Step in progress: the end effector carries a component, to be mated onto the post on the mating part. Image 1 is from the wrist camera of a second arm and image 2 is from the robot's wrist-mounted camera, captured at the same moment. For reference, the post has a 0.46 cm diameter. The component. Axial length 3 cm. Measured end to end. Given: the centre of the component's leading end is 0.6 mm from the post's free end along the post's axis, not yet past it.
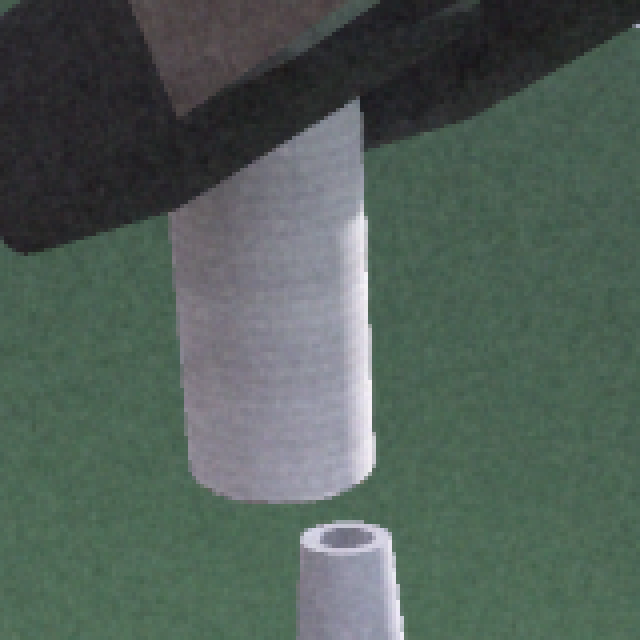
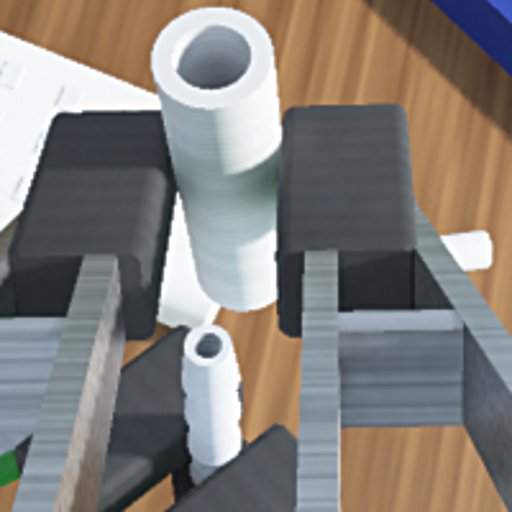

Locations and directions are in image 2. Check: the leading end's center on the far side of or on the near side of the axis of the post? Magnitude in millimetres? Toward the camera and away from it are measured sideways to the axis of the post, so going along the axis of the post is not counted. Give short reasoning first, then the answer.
Image 2: leading end at (244, 268), post at (208, 345)
Image 1: leading end at (282, 469), post at (345, 537)
Let g be the gap along the axis, d the offset away from image 2's camera, and s the offset to the right in image 2
s ≈ 3.1 mm
In image 2 it looks 5.9 mm out along the axis: 0.46 g + 0.89 d - 0.02 s = 5.9
In image 1 it looks 2.9 mm out along the axis: 0.94 g + 0.24 d + 0.25 s = 2.9
Solving: g = 0.6 mm, d = 6.4 mm
=> far side, 6.4 mm
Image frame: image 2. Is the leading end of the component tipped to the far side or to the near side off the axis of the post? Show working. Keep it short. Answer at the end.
Leading end at (244, 268)
20 mm back along its center line: (224, 136)
If it were straight, that would be at (240, 122)
The difference has a component of 13.1 px to the near side
At about 11.95 px/mm, that's 13.1 / 11.95 = 1.1 mm
Its tail end leans asin(1.1 / 20) = 3° that way, so its leading end points to the far side
=> far side
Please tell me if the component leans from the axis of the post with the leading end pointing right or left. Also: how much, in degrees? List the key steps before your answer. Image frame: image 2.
Leading end at (244, 268)
20 mm back along its center line: (224, 136)
If it were straight, that would be at (240, 122)
The difference has a component of 16.8 px left
At about 14.58 px/mm, that's 16.8 / 14.58 = 1.2 mm
Its tail end leans asin(1.2 / 20) = 3° that way, so its leading end points right
=> right, 3 deg
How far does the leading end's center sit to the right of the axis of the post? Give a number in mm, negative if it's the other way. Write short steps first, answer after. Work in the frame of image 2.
Leading end at (244, 268), post at (208, 345)
Gap along the axis ≈ 0.6 mm
Pushed straight on, it lands at (244, 272)
Its miss has a component of 39.3 px right
Scale that way ≈ 12.76 px/mm
Offset = 39.3 / 12.76 = 3.1 mm
=> 3.1
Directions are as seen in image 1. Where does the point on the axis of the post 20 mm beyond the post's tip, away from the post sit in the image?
(321, 5)
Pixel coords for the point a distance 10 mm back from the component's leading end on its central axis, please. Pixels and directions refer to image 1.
(268, 233)
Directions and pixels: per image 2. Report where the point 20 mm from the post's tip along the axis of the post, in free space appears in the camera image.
(198, 207)
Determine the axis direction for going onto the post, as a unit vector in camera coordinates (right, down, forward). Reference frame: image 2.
[-0.02, 0.54, 0.84]
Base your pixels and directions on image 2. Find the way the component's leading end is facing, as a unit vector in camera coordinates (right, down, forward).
[0.03, 0.49, 0.87]
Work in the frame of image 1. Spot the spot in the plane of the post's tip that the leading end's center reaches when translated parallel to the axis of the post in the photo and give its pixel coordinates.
(283, 484)
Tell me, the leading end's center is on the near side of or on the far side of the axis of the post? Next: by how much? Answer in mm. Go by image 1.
far side, 6.6 mm
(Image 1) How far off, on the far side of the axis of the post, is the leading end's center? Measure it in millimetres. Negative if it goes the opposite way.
6.6
